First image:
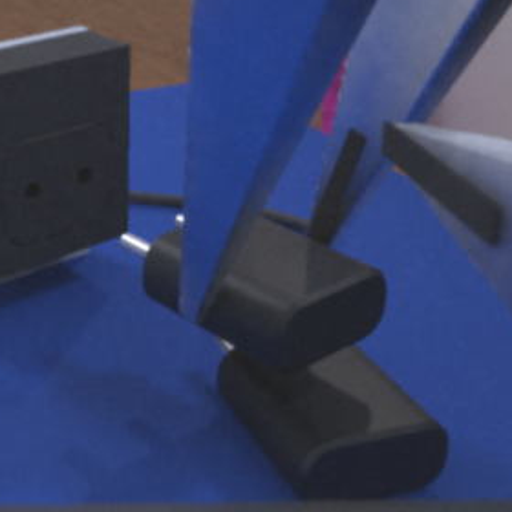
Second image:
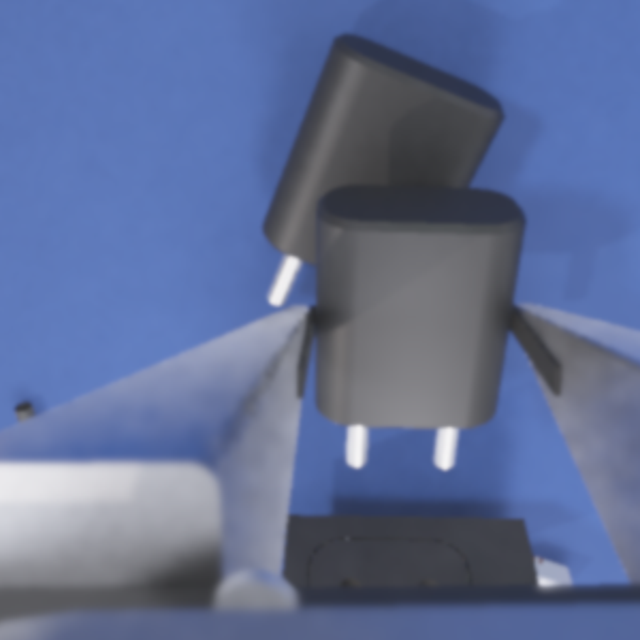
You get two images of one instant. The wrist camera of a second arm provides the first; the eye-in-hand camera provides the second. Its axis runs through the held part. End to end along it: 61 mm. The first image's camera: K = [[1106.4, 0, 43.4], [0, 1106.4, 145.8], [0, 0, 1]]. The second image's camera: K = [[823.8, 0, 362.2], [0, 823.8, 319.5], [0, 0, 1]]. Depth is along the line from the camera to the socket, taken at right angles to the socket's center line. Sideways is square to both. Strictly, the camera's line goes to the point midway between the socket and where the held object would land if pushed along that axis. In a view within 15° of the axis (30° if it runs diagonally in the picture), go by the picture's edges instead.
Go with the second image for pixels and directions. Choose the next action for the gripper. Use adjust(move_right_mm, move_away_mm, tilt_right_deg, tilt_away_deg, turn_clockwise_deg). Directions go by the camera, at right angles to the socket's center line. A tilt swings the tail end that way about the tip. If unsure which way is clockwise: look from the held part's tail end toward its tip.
adjust(0.0, 0.0, 0, 0, 0)
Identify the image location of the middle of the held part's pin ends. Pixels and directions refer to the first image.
[152, 230]
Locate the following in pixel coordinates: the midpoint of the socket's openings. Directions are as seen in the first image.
[59, 183]
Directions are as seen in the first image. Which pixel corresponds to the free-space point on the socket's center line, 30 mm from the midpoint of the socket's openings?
[126, 217]
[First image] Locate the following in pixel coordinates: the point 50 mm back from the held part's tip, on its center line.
[298, 303]
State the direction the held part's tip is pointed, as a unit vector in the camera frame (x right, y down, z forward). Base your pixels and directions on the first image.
[-0.59, -0.28, 0.76]
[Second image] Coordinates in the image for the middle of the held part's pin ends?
[400, 461]
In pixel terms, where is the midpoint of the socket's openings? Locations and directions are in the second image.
[390, 588]
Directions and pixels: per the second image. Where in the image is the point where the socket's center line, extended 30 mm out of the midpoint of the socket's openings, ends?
[397, 497]
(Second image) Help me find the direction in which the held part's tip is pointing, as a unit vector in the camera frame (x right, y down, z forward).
[-0.04, 0.85, 0.53]
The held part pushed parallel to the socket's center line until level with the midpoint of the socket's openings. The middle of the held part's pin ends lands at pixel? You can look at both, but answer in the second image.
[390, 588]
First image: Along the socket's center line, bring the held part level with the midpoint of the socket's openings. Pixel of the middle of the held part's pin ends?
[59, 183]
